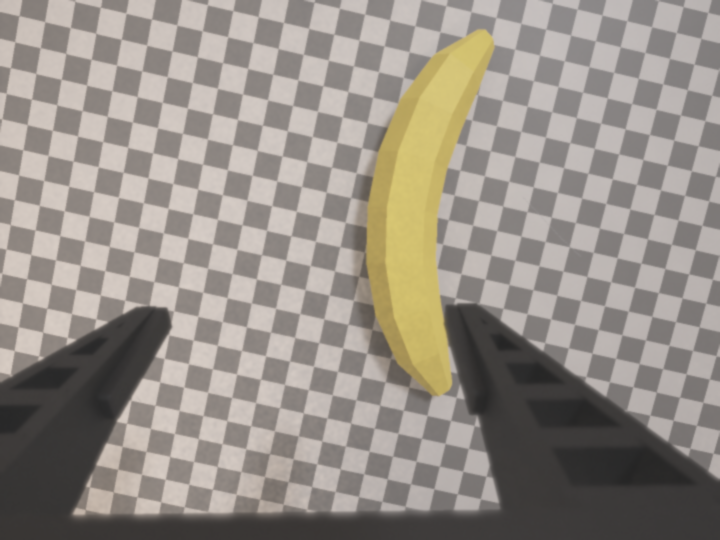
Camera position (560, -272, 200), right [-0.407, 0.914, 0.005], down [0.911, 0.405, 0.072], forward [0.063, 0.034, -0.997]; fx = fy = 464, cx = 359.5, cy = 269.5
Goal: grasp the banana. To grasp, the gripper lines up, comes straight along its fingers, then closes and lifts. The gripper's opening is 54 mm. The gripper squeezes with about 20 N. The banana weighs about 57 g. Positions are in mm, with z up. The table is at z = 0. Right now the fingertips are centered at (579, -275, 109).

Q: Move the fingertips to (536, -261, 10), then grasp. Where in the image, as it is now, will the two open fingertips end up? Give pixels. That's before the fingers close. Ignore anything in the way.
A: (340, 192) and (473, 191)

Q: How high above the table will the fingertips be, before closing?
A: 10 mm

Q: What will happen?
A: It's held firmly, and lifts cleanly.
